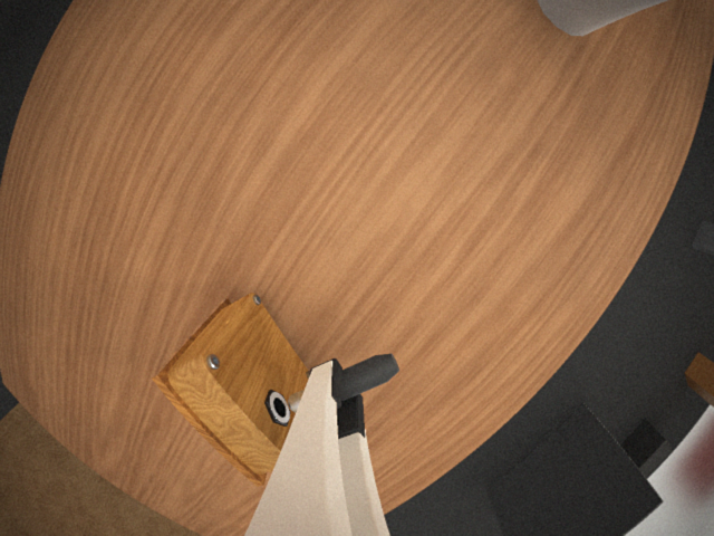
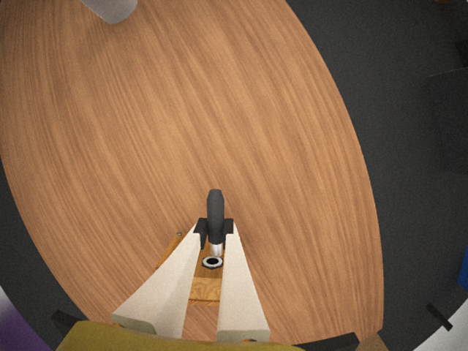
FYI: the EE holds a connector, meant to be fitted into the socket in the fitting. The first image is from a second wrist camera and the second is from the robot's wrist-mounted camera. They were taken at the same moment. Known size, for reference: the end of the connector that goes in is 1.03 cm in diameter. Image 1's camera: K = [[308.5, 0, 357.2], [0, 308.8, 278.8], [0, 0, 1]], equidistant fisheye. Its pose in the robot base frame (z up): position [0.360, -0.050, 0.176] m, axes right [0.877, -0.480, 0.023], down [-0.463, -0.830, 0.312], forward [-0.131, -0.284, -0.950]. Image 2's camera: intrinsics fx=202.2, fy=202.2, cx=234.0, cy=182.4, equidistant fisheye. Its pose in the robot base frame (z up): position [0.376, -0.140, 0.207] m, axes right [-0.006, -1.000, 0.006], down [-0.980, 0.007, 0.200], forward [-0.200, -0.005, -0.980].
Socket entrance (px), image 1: [279, 407]
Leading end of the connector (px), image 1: [292, 405]
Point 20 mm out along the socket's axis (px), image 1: [314, 394]
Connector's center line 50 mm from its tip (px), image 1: [384, 367]
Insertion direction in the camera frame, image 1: [-0.88, 0.45, 0.13]
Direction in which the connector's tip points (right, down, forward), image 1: [-0.88, 0.45, 0.13]
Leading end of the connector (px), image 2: [216, 254]
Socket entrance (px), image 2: [212, 261]
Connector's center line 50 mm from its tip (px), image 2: [215, 197]
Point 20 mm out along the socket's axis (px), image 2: [211, 240]
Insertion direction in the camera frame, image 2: [-0.01, 0.98, 0.20]
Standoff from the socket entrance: 5 mm
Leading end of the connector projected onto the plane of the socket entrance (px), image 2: [216, 259]
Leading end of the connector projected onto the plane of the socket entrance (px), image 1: [284, 408]
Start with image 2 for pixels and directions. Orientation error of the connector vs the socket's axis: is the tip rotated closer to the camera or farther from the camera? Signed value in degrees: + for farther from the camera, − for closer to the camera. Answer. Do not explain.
0.0
